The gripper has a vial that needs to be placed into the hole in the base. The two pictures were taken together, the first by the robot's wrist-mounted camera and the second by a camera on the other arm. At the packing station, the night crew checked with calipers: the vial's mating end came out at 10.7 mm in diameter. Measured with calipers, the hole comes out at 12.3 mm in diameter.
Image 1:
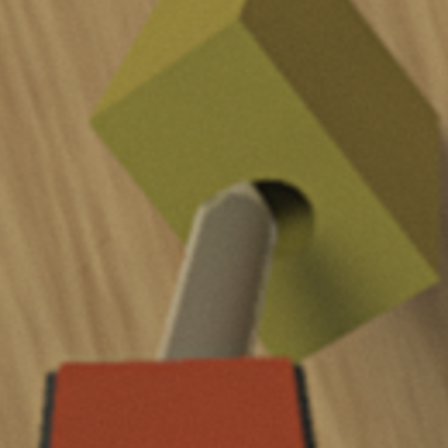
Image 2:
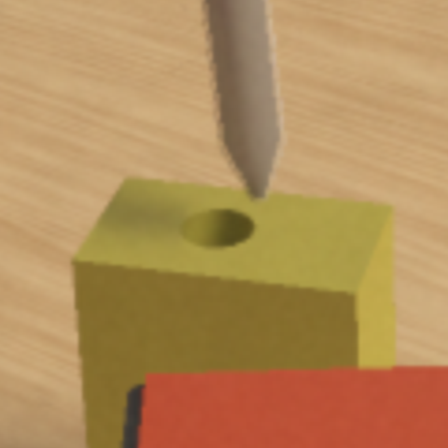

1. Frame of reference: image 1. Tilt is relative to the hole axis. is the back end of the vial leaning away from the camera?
yes
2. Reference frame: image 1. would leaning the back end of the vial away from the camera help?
no
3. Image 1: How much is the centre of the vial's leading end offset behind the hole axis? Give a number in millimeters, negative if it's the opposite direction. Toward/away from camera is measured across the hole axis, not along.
-7
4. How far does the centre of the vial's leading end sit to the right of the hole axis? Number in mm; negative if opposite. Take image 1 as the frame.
-5
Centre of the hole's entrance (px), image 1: (272, 218)
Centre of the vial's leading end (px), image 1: (244, 190)
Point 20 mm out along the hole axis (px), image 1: (256, 285)
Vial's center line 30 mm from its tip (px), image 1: (213, 324)
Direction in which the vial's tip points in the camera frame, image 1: [0.18, -0.37, 0.91]
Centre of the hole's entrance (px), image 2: (217, 228)
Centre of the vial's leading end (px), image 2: (259, 199)
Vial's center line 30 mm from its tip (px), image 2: (237, 24)
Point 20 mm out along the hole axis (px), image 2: (212, 119)
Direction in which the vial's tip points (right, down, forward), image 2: [0.11, 0.96, 0.27]
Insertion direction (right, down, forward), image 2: [0.04, 0.93, 0.37]
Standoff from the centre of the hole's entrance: 8 mm
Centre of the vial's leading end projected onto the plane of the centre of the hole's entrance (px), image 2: (260, 240)
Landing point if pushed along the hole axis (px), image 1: (250, 167)
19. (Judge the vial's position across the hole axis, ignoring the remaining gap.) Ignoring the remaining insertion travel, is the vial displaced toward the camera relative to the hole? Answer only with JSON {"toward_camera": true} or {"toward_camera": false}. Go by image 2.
{"toward_camera": true}
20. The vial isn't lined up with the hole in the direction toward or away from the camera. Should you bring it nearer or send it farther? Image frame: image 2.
Farther
